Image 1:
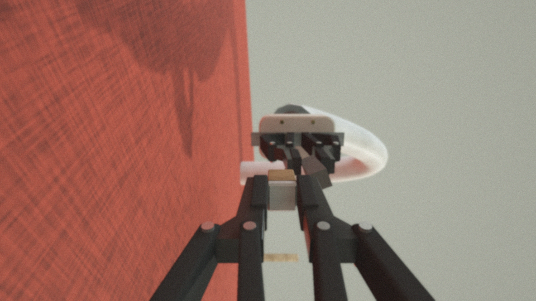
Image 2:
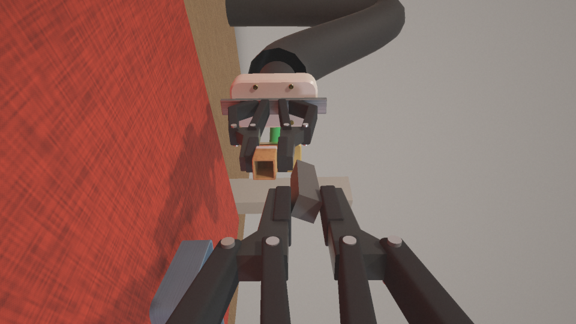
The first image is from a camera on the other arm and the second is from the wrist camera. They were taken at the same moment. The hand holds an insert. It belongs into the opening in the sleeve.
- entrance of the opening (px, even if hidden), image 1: [280, 181]
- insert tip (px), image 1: [320, 180]
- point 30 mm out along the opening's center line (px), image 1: [279, 166]
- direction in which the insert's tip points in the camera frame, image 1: [0.00, 0.13, -0.99]
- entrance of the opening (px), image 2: [264, 169]
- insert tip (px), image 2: [302, 170]
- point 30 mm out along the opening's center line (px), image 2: [259, 193]
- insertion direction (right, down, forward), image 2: [0.00, -0.38, 0.93]
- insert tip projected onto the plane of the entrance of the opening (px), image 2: [302, 168]
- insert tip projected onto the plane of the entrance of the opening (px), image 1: [321, 182]
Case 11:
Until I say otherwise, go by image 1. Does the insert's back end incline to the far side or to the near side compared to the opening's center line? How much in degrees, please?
far side, 4.9 deg
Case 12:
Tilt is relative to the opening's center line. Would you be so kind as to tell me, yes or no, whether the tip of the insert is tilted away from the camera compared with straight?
No
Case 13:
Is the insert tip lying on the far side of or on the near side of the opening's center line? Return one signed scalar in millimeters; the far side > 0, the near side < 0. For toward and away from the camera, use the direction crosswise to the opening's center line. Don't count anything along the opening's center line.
8.0
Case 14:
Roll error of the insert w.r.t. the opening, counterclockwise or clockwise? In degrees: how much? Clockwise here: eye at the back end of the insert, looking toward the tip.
clockwise, 20.9 deg
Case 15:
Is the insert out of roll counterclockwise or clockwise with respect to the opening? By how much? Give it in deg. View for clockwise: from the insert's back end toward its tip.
clockwise, 20.9 deg
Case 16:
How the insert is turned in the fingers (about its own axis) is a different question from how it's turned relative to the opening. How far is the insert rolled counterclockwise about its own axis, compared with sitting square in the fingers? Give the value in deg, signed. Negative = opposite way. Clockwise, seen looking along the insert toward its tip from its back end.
-20.9
